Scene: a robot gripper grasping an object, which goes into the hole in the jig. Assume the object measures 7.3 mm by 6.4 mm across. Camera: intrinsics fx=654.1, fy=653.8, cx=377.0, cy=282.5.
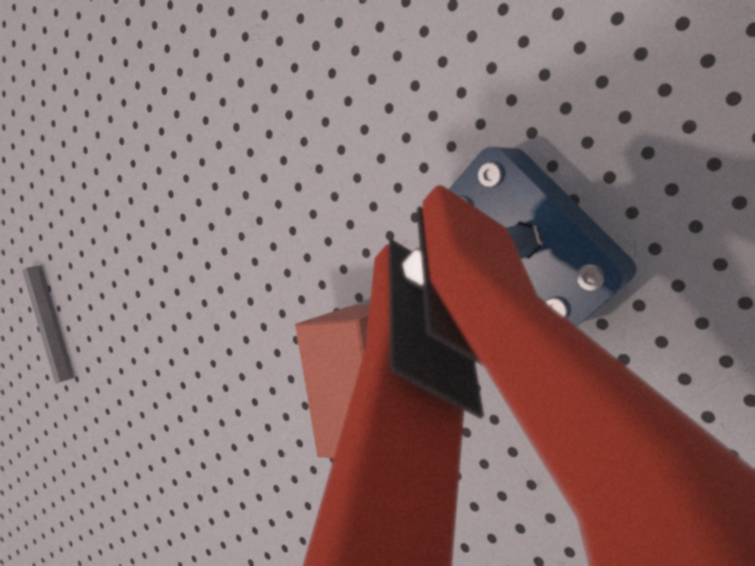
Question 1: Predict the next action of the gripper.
It's lined up and straight, so push it straight in.
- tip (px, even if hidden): (523, 240)
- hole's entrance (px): (524, 239)
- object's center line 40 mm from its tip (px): (443, 263)
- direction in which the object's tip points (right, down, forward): [0.52, -0.15, 0.84]
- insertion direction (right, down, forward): [0.52, -0.15, 0.84]
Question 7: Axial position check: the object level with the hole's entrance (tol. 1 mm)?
yes
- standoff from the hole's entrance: 0.2 mm
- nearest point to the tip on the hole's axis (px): (524, 240)
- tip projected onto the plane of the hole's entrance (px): (523, 240)
